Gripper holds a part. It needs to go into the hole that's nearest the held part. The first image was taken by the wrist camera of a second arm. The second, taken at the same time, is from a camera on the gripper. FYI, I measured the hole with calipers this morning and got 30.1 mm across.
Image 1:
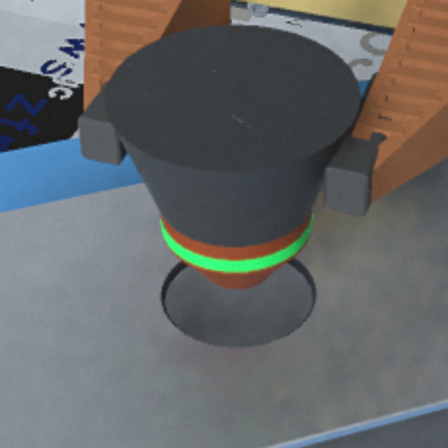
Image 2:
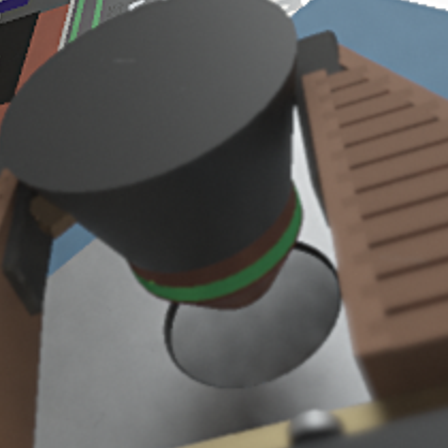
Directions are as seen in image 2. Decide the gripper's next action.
It's lined up and straight, so slide it straight in.
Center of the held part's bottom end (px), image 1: [238, 266]
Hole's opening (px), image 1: [238, 292]
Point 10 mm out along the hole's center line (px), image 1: [237, 255]
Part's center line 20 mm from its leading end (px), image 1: [235, 187]
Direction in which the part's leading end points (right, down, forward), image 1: [-0.01, 0.74, 0.68]
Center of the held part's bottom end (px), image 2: [237, 278]
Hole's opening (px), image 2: [251, 307]
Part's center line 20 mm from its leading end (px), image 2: [195, 189]
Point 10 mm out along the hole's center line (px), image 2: [231, 265]
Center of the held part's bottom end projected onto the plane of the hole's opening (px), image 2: [251, 307]
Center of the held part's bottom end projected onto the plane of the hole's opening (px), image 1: [238, 292]

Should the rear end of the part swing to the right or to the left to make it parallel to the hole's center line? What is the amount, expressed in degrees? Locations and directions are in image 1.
0 deg
